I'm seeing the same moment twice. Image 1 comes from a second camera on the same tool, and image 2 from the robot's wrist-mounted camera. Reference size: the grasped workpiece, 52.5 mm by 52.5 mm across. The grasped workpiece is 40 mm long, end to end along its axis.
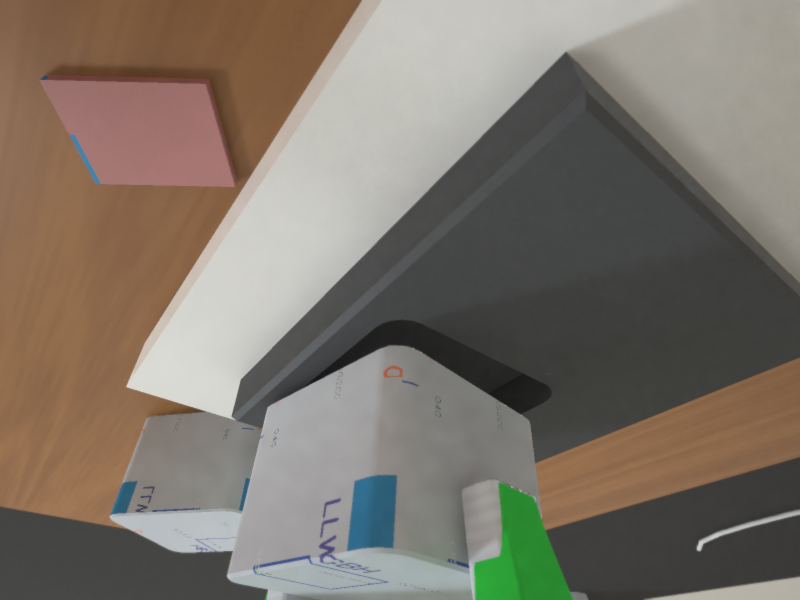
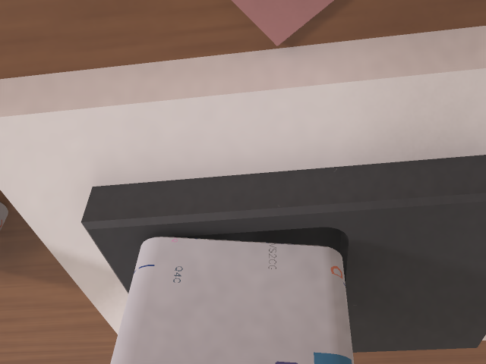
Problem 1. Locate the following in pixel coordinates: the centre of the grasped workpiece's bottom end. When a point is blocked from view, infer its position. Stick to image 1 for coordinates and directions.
(397, 416)
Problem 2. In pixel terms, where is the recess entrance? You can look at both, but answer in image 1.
(415, 401)
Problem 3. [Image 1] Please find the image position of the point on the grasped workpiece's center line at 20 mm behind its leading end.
(393, 494)
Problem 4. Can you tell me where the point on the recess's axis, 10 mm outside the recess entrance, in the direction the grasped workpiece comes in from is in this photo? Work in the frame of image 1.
(415, 437)
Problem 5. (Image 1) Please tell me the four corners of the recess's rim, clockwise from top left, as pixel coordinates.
(276, 410), (395, 311), (563, 393), (428, 459)
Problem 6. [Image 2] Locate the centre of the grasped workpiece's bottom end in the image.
(240, 291)
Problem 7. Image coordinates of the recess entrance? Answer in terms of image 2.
(254, 284)
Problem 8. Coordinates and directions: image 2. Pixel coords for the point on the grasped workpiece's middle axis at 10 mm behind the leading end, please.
(237, 323)
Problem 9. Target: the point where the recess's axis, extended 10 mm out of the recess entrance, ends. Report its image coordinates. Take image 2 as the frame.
(255, 315)
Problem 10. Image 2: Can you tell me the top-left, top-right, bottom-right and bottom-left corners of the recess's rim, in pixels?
(141, 239), (350, 225), (342, 319), (187, 326)
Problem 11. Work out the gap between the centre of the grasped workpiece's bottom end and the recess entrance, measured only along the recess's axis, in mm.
3.5
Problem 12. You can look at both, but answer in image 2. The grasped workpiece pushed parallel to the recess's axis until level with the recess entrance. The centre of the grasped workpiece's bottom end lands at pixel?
(240, 280)
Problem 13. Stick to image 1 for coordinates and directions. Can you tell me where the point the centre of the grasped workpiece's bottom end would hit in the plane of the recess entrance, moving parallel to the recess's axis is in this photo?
(397, 404)
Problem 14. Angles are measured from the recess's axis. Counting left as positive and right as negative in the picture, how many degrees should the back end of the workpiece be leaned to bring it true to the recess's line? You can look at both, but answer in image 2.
-3°
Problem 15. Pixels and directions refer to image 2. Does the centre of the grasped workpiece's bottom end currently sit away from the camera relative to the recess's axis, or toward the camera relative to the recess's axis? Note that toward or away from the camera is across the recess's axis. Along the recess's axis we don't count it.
toward
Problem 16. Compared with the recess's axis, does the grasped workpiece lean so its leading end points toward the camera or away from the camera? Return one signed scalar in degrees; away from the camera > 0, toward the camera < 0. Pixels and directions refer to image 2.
1
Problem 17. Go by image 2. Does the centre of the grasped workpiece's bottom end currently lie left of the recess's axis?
yes
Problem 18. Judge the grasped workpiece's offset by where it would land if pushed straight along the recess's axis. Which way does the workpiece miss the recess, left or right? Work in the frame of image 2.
left
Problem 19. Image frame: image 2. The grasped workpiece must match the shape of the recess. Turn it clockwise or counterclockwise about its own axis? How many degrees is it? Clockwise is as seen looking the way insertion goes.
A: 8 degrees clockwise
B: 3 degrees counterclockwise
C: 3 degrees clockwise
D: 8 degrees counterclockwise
D
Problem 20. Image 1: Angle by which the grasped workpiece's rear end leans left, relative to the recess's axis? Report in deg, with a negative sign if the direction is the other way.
2
